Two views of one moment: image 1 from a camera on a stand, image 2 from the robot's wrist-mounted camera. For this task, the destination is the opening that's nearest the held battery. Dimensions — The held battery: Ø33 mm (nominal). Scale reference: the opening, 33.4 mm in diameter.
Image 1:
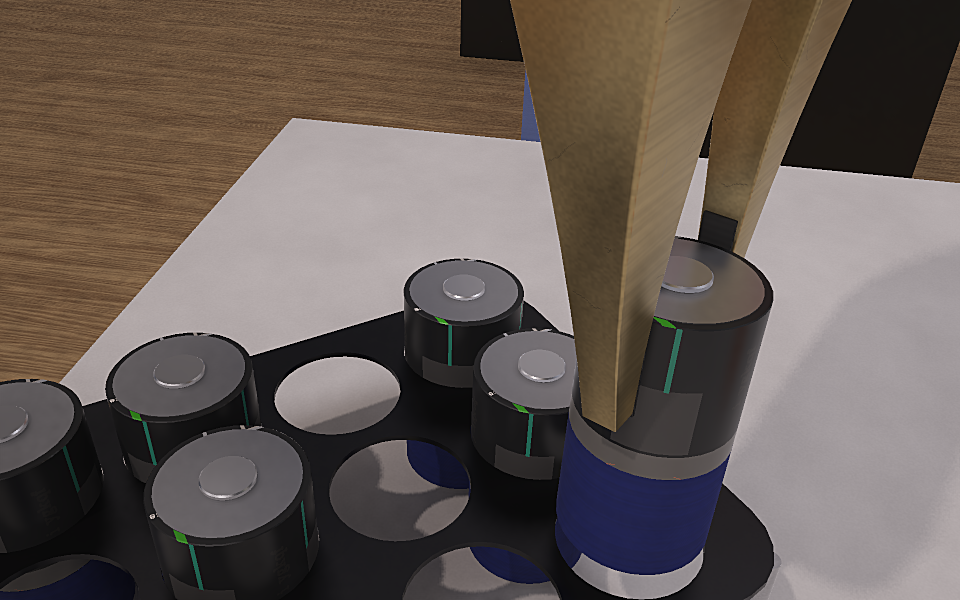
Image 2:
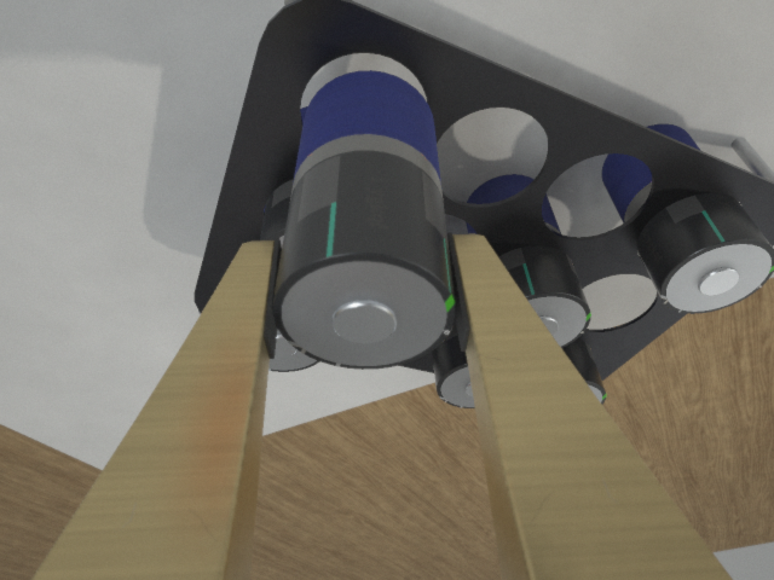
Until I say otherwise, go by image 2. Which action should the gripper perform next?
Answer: Tilt the held battery's back end 2.1° right, pivoting on its tip. Move the held battery 1.1 mm left. Then push it straight in.
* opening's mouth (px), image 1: [629, 535]
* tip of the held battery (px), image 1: [631, 515]
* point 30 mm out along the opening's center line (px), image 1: [648, 438]
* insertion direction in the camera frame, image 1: [-0.04, 0.82, 0.56]
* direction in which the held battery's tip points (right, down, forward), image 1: [-0.05, 0.84, 0.54]
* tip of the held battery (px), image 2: [369, 132]
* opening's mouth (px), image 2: [364, 116]
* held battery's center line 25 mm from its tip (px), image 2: [367, 194]
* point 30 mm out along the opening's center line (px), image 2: [366, 186]
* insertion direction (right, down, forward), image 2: [-0.04, -0.74, 0.67]
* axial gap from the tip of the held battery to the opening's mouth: 7.7 mm
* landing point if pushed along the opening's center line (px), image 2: [368, 116]
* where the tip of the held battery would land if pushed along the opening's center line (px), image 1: [626, 538]

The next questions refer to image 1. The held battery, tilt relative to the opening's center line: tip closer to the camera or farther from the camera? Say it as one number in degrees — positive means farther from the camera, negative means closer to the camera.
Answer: -2.1

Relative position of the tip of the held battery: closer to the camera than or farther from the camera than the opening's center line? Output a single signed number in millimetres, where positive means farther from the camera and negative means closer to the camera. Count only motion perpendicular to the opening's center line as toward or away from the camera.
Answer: -1.0

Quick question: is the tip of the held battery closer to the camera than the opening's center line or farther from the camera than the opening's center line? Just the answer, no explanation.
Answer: closer
